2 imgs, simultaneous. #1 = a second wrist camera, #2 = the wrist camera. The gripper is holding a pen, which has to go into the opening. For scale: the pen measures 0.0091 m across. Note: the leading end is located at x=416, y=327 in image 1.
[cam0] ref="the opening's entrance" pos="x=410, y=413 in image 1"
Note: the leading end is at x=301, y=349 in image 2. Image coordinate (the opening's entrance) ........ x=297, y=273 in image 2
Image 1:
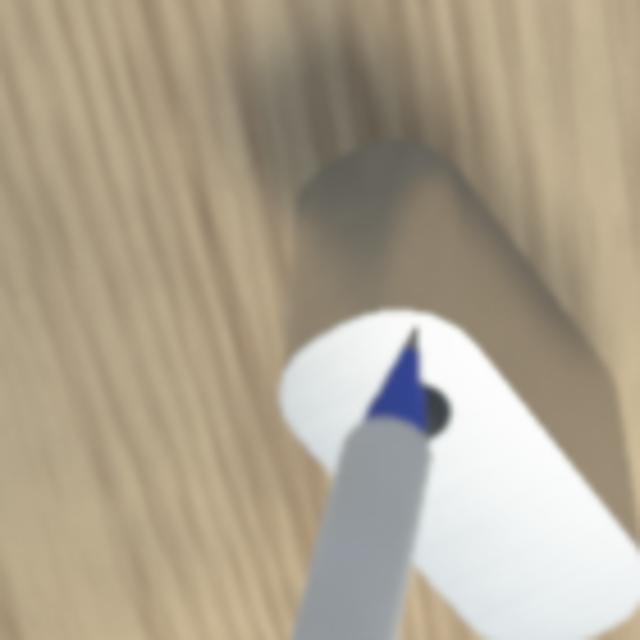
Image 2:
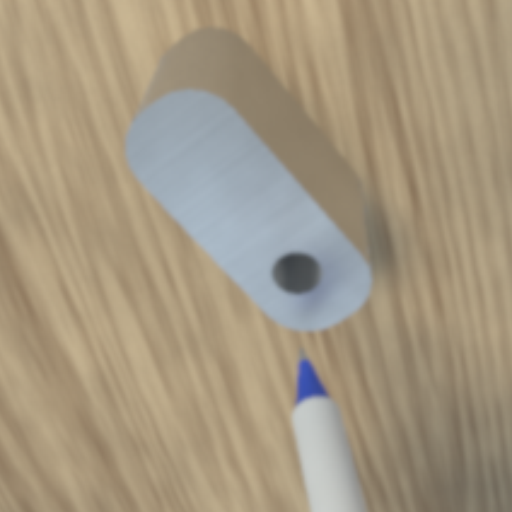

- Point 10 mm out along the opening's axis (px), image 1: x=411, y=471
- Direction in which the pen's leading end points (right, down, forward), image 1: [0.20, -0.48, 0.85]
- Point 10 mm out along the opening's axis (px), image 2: x=296, y=302
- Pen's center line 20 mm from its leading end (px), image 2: x=315, y=412
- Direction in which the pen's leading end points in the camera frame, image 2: [-0.20, -0.47, 0.86]
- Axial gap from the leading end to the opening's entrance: 4.3 mm
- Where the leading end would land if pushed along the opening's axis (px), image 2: x=301, y=336
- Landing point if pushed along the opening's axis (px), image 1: x=415, y=303

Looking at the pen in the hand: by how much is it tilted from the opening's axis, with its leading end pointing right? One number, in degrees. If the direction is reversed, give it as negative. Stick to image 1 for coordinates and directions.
8

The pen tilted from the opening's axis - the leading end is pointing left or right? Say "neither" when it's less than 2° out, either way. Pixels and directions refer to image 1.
Right

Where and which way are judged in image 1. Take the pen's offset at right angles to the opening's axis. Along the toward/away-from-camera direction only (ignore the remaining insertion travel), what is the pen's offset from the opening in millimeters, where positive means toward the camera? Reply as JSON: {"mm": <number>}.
{"mm": 15.7}

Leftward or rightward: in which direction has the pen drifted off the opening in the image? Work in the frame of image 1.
Rightward

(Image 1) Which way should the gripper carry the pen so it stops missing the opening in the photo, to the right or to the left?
It should carry it to the left.

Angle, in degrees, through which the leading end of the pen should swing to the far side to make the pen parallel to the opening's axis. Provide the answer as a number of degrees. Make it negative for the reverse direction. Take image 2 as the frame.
-1
